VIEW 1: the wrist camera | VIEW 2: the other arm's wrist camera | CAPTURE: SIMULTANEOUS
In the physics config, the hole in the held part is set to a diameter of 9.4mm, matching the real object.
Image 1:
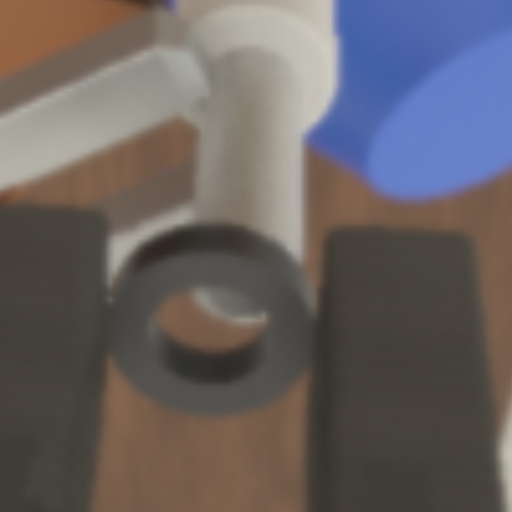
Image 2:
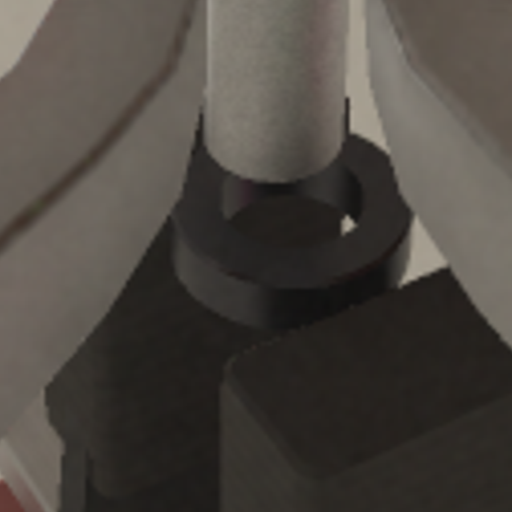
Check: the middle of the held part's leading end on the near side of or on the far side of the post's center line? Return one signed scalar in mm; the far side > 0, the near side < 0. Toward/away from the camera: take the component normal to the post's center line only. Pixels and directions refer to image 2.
-2.0

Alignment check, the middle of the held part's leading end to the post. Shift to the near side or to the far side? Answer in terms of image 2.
far side

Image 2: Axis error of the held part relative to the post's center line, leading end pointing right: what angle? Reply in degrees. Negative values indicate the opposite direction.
0
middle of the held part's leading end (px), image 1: (212, 303)
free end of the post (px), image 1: (244, 288)
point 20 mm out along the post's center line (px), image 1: (237, 462)
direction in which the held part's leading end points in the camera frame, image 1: [0.04, -0.57, 0.82]
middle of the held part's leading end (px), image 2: (292, 197)
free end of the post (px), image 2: (273, 151)
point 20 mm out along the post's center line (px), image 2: (266, 360)
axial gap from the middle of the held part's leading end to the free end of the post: 2.2 mm
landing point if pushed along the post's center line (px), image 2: (293, 172)
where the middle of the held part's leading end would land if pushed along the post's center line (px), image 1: (213, 286)

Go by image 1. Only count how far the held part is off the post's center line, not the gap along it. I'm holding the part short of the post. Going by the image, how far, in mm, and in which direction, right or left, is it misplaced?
2.4 mm, left

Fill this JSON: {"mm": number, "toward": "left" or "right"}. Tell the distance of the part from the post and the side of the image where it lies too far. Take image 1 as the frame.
{"mm": 2.4, "toward": "left"}
